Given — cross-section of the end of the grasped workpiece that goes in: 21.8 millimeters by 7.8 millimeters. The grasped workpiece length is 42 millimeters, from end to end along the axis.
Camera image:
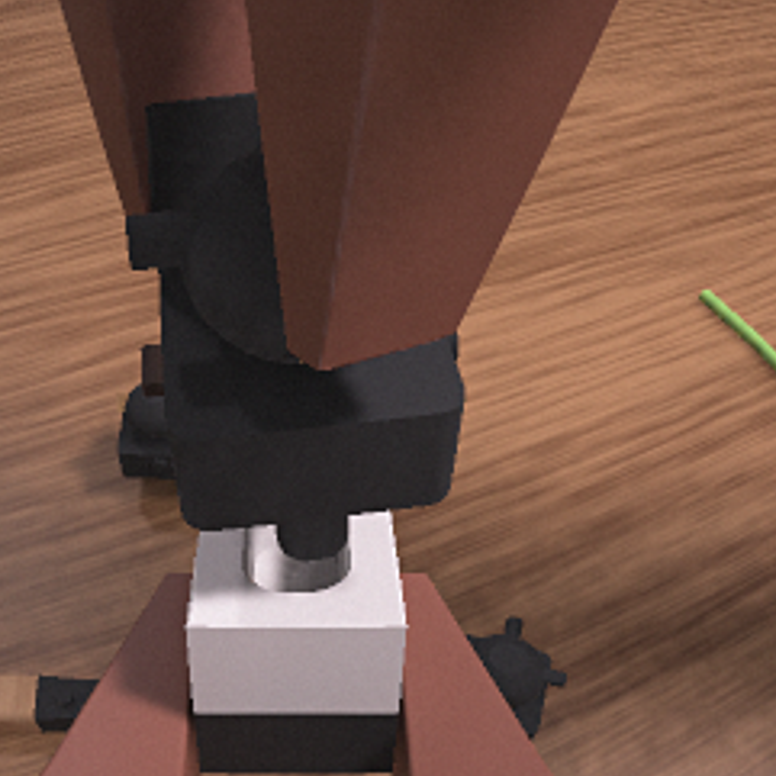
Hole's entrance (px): (296, 522)
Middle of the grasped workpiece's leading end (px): (302, 486)
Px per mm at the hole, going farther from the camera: 4.9
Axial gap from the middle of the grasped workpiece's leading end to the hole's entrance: 5.5 mm
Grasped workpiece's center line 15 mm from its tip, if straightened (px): (303, 367)
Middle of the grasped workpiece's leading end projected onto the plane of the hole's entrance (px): (302, 525)

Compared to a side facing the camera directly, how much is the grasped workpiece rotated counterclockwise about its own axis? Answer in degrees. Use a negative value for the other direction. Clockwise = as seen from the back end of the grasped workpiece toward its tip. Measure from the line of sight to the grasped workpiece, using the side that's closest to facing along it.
7

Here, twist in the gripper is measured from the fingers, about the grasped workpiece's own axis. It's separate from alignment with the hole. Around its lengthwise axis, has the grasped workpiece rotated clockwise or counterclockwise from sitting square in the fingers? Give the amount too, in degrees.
Clockwise, 26°

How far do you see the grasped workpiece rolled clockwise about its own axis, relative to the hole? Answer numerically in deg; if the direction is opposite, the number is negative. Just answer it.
-7

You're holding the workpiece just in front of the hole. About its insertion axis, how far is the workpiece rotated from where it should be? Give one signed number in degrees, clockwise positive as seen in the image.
-7°

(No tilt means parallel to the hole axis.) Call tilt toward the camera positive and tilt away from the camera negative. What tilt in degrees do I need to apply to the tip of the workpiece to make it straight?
+18°

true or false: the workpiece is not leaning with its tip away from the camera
false
